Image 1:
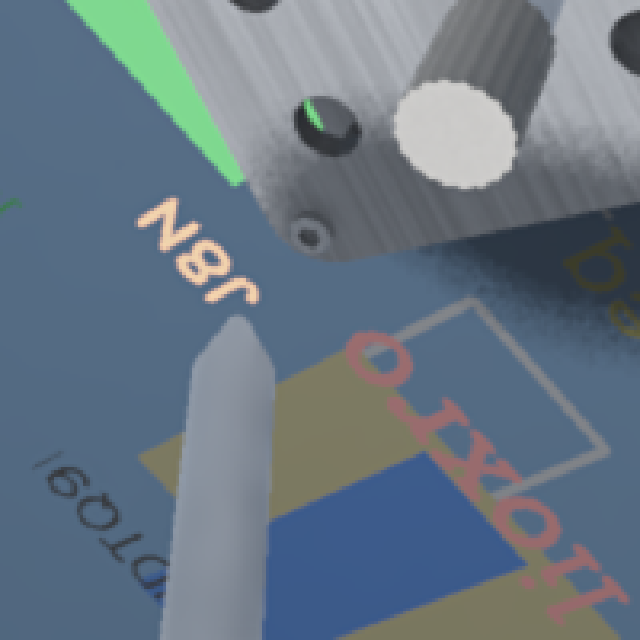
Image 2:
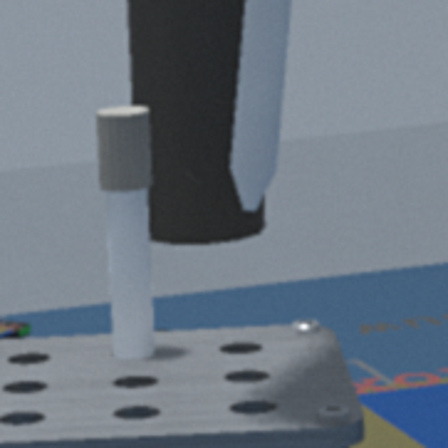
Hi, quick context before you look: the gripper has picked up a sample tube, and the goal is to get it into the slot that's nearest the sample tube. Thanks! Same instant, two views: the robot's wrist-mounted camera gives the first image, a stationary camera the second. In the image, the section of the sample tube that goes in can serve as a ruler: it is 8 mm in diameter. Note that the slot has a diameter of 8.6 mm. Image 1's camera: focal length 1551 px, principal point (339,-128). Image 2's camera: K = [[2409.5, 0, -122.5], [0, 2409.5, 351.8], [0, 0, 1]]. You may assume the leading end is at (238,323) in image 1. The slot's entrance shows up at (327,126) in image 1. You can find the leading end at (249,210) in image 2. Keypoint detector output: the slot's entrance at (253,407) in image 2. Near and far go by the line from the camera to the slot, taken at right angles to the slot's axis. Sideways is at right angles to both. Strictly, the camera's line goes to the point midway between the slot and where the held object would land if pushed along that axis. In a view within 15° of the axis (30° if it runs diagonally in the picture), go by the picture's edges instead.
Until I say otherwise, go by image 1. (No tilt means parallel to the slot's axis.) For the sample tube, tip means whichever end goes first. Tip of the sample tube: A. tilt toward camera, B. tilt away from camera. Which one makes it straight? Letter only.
A
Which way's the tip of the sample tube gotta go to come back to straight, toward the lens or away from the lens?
Toward
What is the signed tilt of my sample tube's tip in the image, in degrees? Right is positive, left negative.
-17°
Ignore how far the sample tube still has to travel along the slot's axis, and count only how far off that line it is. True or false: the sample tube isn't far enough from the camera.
True
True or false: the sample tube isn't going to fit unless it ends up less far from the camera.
False
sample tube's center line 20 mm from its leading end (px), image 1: (224,479)
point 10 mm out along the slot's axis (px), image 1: (298,174)
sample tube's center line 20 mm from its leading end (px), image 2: (260,98)
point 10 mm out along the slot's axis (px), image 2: (251,353)
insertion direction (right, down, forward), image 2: [0.08, 0.97, 0.25]
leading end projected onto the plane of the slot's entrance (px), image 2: (257,402)
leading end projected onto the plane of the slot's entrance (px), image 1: (349,127)
